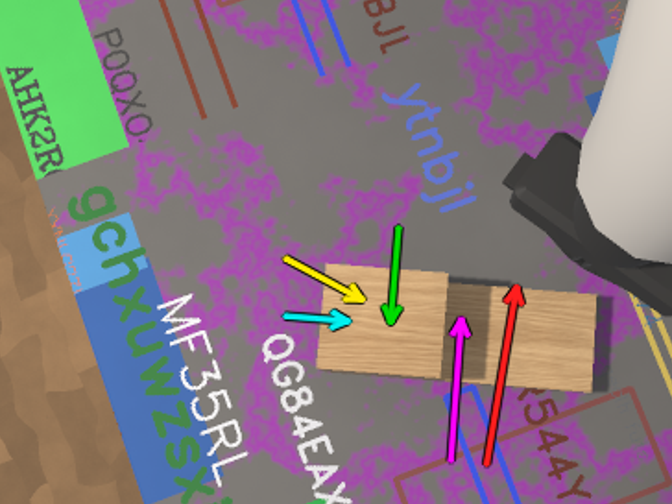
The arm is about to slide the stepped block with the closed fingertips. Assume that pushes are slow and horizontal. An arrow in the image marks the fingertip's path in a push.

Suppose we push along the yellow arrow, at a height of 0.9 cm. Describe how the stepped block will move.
It slides along with almost no turn.
